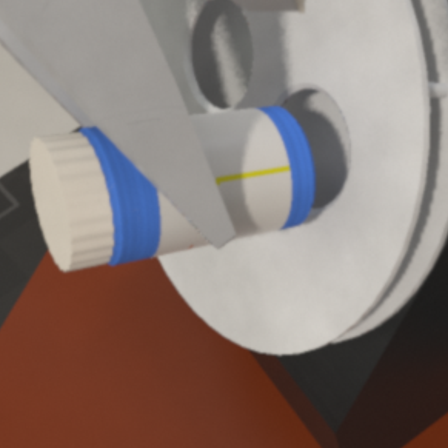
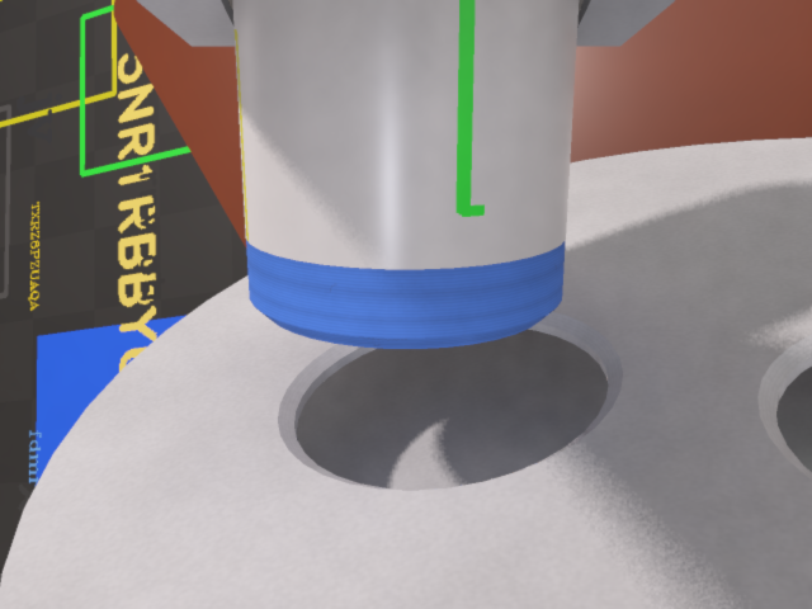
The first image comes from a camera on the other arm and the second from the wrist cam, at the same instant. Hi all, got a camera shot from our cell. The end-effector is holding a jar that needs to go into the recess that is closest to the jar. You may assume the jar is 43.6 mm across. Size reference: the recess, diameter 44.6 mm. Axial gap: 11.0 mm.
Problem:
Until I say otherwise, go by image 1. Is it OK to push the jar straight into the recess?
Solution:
Not yet. Tilt the jar's tail end 5 degrees up in the image and 12 degrees towards the camera, pivoting on its leading end. Shift the jar 5.8 mm up in the image and 2.2 mm away from the camera. Then slide it straight in.
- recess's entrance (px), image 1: (305,149)
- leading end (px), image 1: (287,166)
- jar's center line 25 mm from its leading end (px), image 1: (222,177)
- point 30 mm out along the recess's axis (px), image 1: (238,153)
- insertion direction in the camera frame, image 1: [0.66, -0.14, 0.74]
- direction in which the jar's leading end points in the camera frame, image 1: [0.79, -0.21, 0.58]
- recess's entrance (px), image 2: (446,381)
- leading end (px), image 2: (406,302)
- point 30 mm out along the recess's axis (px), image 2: (409,179)
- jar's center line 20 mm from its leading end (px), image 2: (406,160)
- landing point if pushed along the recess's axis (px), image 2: (419,369)
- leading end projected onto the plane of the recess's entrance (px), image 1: (310,164)
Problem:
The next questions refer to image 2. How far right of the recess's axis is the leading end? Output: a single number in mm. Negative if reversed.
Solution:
-3.5
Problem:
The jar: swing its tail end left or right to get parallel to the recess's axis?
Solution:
left
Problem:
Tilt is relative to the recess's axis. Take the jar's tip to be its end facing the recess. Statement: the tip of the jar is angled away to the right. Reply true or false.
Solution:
false
